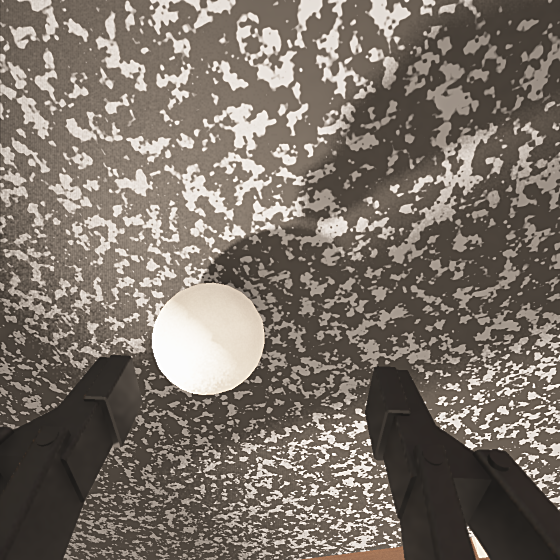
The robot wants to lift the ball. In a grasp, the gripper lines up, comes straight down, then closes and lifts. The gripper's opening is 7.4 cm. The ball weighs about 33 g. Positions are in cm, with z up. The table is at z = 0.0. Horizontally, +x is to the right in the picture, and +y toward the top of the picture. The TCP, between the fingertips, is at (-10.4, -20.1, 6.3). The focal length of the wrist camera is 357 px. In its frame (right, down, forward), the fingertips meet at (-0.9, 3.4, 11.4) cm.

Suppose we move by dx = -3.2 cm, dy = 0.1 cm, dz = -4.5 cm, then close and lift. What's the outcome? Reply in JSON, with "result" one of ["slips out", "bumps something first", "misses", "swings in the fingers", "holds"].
{"result": "holds"}
